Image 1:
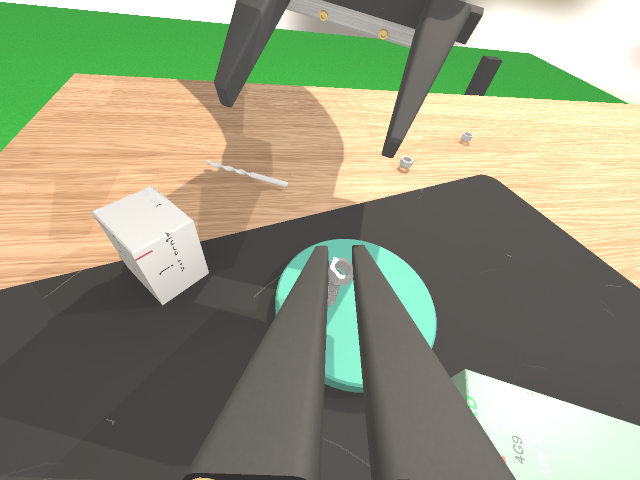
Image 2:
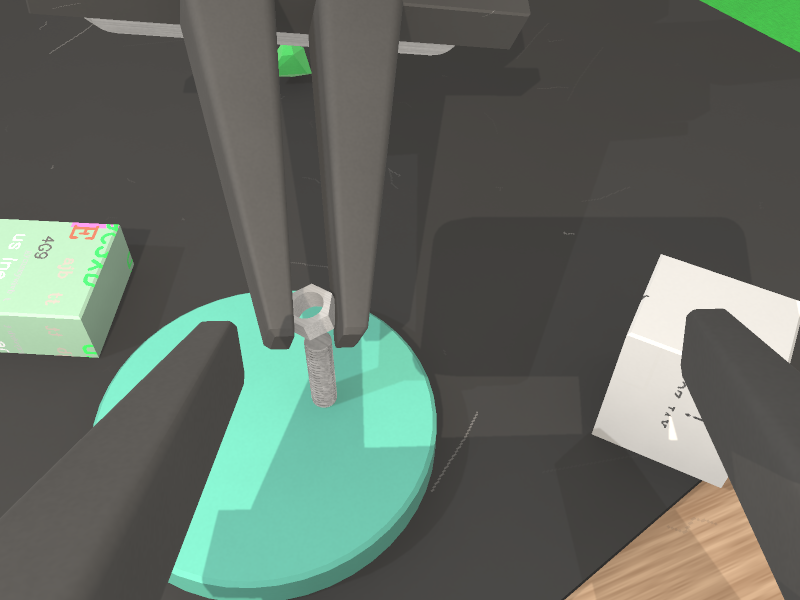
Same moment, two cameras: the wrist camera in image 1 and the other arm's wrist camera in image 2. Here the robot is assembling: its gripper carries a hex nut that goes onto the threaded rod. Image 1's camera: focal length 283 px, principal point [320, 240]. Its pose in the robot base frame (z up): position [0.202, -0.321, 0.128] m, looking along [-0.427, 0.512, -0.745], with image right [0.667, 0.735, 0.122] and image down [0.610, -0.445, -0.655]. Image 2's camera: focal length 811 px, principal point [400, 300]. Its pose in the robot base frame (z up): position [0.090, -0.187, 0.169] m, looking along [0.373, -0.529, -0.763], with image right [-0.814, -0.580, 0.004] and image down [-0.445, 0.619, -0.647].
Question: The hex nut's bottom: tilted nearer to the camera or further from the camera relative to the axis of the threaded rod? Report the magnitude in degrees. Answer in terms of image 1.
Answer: Nearer, 4 deg
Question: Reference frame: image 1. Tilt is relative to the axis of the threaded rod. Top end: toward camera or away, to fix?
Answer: toward
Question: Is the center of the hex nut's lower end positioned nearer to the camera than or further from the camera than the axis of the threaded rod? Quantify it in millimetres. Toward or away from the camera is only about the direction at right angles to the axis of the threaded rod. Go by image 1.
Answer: Nearer, 2.6 mm
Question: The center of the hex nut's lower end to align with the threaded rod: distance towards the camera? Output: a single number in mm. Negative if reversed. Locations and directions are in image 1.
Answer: -2.6
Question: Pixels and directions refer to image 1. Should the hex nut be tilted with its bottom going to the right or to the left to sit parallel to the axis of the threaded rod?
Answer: Right
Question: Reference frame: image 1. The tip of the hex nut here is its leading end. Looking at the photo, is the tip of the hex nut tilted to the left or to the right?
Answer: To the left.
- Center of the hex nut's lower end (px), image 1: [338, 275]
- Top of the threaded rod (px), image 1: [336, 274]
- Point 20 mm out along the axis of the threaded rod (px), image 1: [345, 243]
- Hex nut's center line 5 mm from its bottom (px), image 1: [342, 268]
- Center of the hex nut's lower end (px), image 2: [314, 319]
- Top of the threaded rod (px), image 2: [317, 339]
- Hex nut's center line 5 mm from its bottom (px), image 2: [307, 305]
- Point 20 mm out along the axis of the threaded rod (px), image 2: [310, 276]
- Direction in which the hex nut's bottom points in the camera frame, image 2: [0.18, 0.59, 0.78]
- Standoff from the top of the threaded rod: 3.7 mm
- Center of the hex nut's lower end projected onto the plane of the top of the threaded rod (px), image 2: [315, 330]
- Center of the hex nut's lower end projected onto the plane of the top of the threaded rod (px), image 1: [336, 280]
